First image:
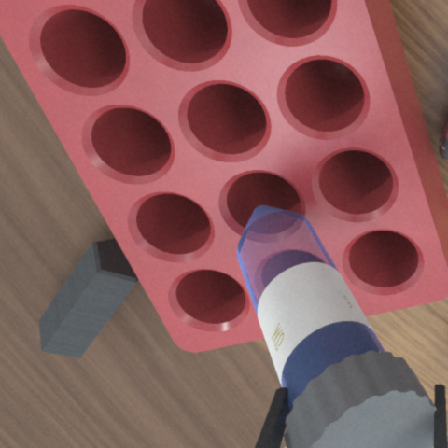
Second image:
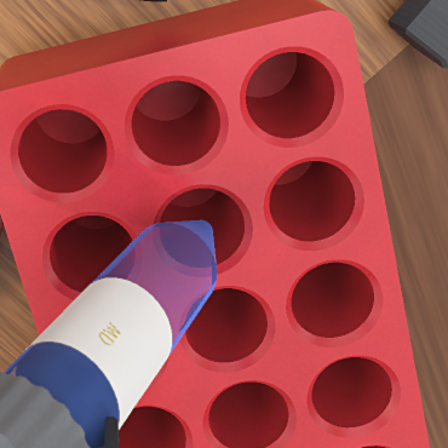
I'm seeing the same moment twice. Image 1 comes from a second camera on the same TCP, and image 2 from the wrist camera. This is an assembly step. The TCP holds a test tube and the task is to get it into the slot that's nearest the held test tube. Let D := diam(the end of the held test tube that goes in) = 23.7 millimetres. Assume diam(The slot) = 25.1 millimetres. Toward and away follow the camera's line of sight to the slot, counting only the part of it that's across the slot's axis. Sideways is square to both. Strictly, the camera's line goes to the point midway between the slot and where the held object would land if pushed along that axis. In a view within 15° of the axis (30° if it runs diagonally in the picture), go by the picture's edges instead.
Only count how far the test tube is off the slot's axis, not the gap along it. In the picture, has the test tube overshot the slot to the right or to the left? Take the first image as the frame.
It has overshot to the right.

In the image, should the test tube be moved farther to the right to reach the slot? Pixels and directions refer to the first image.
No

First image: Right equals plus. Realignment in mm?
-0.7 mm

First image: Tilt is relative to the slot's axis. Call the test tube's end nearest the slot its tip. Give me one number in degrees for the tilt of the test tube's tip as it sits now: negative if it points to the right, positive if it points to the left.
+23.0°

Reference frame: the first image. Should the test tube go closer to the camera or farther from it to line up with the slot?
Closer

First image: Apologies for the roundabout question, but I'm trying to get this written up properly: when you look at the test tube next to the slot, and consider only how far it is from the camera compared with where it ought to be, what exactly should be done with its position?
Move it closer to the camera

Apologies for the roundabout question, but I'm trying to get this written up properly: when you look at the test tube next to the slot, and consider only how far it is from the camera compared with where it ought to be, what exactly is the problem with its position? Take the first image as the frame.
It's too far from the camera

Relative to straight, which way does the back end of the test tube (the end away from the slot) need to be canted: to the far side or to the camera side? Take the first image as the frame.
Far side

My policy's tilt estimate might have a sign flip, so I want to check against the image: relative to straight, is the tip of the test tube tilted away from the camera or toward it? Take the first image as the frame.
The tip is tilted away from the camera.
